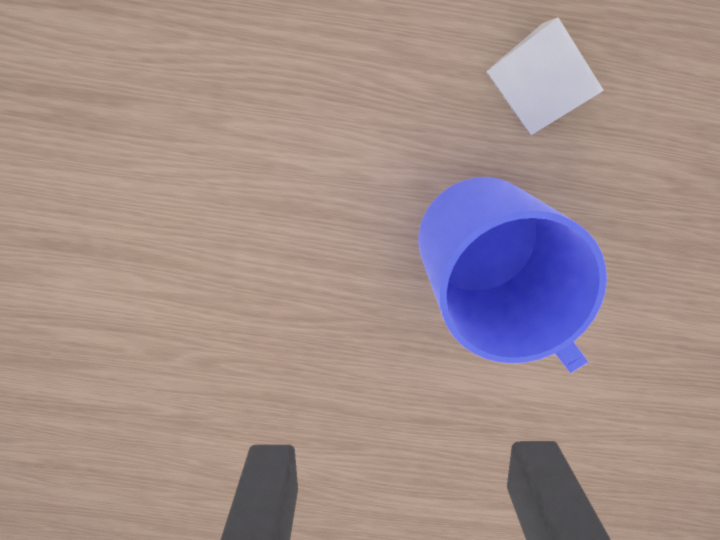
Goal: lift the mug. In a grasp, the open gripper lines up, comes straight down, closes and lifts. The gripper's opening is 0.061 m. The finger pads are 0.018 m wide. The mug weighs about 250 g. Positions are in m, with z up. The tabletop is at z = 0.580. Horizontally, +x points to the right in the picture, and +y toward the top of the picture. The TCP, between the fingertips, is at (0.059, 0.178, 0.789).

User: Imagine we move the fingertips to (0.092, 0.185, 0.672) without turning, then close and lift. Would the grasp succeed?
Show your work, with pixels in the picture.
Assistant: Open fingertips: (389, 287) and (507, 285)
Their height above the table: 0.092 m
Way in: clear.
The fingers overlap it by 0.004 m from their tips.
Width at the pads: 0.003 m
Once gripped, the pads press on it about 10° from head-on.
Weight: about 250 g
Center of mass: (499, 263), 0.044 m horizontally from the middle of where it's gripped
The pads can hold that.
Answer: Yes.

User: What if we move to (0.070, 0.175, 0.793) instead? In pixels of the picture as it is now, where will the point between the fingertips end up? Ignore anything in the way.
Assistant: (442, 486)

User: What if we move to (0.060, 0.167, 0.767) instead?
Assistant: (399, 442)

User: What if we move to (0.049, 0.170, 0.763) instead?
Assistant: (365, 428)

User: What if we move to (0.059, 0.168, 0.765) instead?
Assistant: (395, 437)

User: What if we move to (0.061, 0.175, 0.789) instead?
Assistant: (409, 474)

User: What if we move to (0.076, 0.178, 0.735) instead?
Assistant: (434, 365)

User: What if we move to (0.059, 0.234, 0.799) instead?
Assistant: (414, 304)
